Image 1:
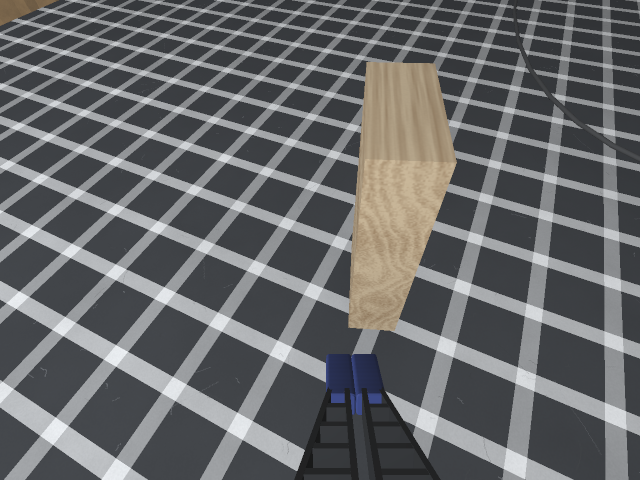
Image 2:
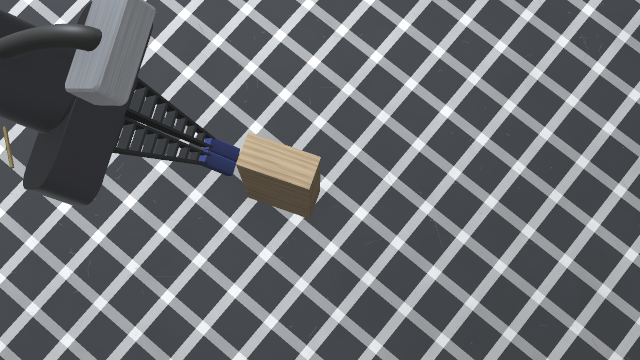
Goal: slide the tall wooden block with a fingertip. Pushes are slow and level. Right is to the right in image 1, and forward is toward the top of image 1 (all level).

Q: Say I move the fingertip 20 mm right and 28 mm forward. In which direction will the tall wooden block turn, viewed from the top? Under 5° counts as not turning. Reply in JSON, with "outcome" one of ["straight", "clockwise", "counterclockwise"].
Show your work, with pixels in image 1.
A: The push goes from (351, 362) to (387, 304).
In image 1, it goes mostly up.
The center of mass is at (383, 221). Projected to the push's height, it's at (372, 278).
The push's line passes right of the center of mass.
Pushing up, right of the center of mass, turns it counterclockwise.
Answer: {"outcome": "counterclockwise"}
